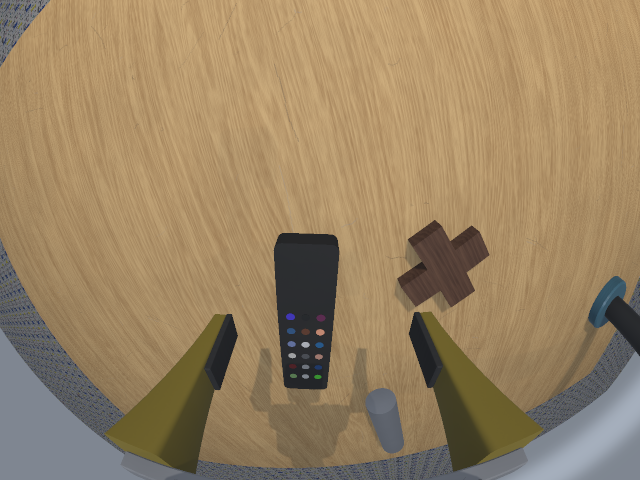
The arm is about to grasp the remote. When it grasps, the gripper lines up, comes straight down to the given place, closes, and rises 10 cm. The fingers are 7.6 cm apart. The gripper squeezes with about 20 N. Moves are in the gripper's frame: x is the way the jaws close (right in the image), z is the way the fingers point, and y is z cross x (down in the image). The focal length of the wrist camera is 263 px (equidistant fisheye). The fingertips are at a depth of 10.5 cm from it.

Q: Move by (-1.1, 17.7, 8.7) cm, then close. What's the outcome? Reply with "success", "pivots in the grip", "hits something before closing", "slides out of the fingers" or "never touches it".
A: never touches it

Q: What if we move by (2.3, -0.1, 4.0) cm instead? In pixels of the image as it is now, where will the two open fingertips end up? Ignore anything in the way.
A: (294, 274) and (428, 271)

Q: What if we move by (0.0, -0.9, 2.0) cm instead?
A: (242, 282) and (402, 280)

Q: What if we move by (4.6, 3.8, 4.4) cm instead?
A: (335, 323) and (445, 316)

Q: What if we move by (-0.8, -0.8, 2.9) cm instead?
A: (233, 273) and (382, 272)

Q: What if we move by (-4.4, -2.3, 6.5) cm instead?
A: (194, 224) and (312, 221)

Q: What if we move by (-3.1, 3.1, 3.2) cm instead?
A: (212, 323) and (335, 327)

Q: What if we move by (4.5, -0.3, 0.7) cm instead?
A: (338, 310) and (488, 299)

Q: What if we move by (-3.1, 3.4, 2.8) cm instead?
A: (211, 331) and (334, 336)
